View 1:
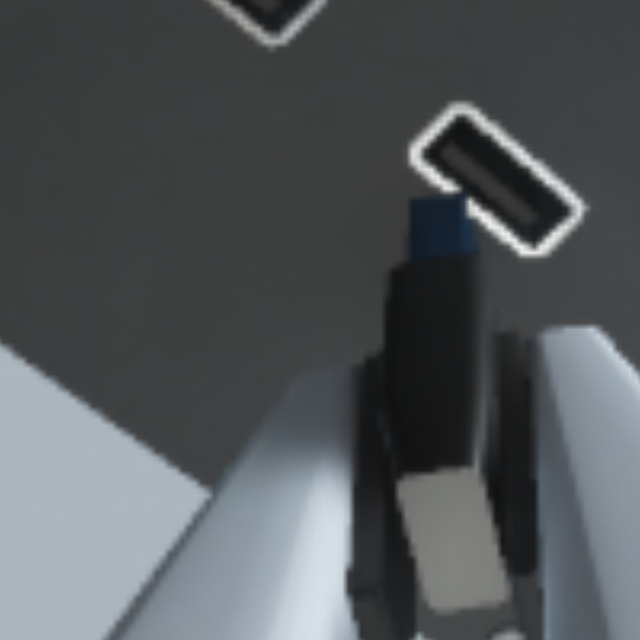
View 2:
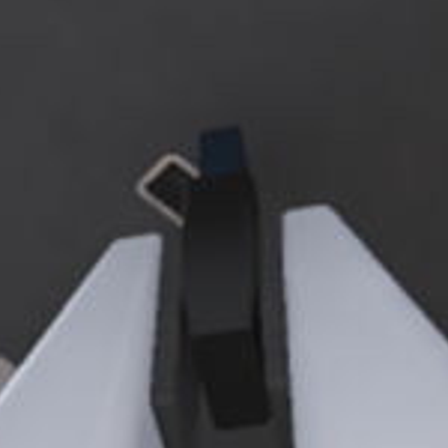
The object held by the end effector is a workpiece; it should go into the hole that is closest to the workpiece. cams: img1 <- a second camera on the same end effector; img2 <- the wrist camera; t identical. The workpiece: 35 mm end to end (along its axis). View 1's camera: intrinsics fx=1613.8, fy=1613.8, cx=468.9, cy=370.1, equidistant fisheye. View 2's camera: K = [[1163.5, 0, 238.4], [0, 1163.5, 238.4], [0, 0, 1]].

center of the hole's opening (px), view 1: [497, 182]
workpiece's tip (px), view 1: [452, 260]
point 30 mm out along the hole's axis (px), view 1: [513, 393]
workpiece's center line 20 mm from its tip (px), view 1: [453, 402]
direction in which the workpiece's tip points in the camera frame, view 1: [-0.01, -0.54, 0.84]
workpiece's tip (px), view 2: [230, 174]
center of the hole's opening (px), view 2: [198, 206]
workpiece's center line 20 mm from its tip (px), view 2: [231, 279]
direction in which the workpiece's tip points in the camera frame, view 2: [-0.01, -0.54, 0.84]
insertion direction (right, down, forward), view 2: [-0.01, -0.55, 0.84]
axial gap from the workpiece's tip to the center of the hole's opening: 0.25 cm
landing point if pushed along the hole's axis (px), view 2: [230, 163]
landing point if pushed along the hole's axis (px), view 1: [452, 245]
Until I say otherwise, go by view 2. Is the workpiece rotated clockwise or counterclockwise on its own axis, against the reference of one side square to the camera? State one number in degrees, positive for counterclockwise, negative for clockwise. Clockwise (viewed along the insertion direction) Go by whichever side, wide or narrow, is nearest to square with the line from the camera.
+11
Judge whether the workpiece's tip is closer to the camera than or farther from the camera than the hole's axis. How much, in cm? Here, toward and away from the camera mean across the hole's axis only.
0.57 cm closer
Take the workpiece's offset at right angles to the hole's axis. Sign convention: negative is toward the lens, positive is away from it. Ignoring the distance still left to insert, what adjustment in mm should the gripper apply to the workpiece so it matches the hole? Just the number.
5.7
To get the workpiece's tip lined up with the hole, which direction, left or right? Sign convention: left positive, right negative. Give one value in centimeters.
+0.34
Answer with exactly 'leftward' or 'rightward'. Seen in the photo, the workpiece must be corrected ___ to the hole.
leftward
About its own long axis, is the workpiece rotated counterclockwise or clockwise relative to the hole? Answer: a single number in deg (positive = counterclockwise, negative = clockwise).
-36
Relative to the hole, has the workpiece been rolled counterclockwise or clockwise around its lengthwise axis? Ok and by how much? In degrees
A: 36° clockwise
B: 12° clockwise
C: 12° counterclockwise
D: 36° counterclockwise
A
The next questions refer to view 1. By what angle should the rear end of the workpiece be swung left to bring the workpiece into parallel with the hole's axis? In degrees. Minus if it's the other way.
0
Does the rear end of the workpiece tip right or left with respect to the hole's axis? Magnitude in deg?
0°
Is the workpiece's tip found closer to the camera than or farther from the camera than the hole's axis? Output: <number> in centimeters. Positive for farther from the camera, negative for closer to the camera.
+0.54
